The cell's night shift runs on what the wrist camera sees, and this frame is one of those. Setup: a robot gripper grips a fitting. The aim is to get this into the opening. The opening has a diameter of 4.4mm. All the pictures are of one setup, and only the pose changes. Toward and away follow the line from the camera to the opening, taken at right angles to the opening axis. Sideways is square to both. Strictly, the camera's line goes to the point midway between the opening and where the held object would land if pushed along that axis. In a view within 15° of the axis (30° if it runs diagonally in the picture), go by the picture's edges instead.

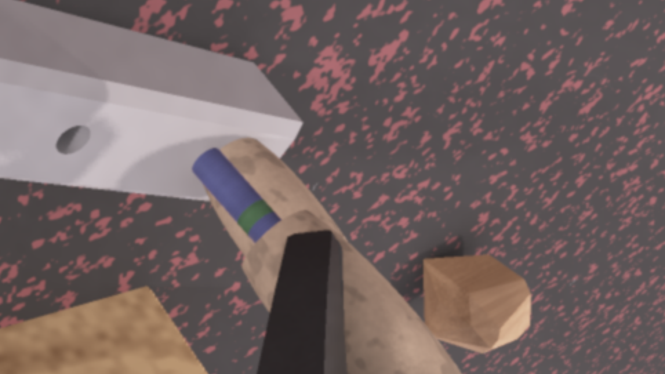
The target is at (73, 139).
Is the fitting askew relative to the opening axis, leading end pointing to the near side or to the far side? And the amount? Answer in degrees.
Near side, 9 degrees
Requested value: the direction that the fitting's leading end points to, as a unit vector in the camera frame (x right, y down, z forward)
[-0.62, -0.72, 0.30]

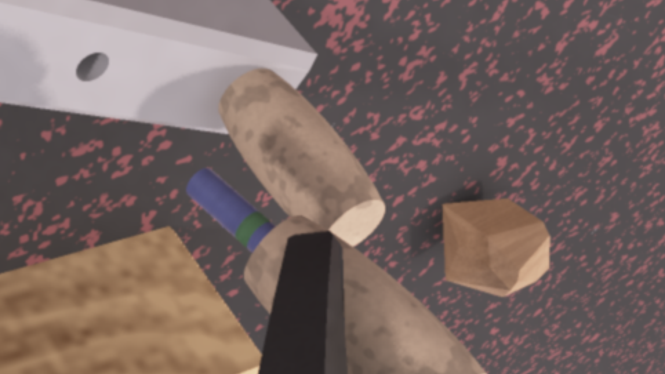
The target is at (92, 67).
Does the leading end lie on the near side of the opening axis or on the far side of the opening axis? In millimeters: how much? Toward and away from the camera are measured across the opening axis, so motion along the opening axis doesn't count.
Far side, 2 mm
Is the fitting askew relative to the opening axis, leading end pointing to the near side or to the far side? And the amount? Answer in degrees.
Near side, 4 degrees
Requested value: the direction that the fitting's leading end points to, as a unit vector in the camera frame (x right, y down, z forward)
[-0.68, -0.62, 0.39]

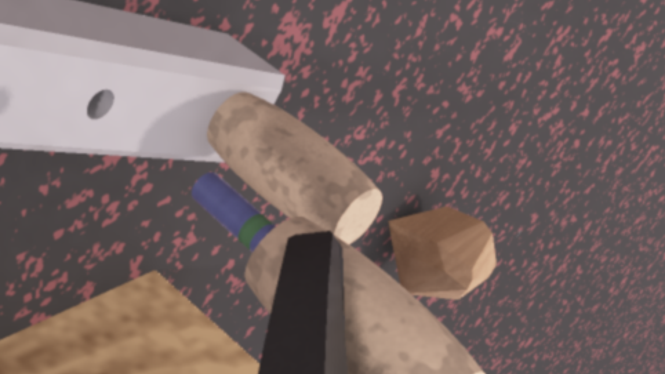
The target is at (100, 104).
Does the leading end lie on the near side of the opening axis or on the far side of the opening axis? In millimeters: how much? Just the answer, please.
Near side, 5 mm
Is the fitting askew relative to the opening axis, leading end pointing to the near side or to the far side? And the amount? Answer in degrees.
0 degrees
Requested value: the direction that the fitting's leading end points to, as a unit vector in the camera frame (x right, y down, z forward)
[-0.65, -0.61, 0.45]

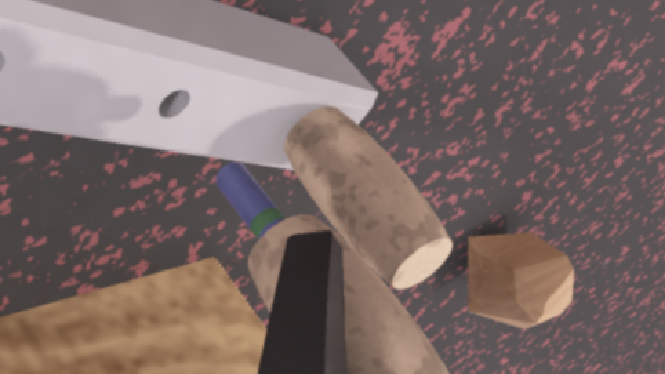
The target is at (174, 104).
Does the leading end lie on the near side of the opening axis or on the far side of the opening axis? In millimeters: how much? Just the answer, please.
0 mm
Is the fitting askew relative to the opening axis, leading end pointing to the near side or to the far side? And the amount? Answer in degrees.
Far side, 6 degrees
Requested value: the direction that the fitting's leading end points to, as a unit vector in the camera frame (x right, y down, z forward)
[-0.50, -0.68, 0.54]

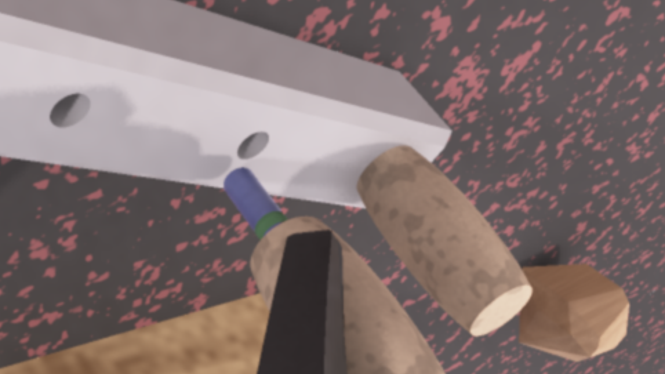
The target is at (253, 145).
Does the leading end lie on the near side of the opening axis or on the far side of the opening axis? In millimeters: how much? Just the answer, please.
0 mm
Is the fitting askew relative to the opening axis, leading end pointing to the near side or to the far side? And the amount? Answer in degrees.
Far side, 9 degrees
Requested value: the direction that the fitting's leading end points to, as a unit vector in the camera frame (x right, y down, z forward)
[-0.45, -0.66, 0.60]
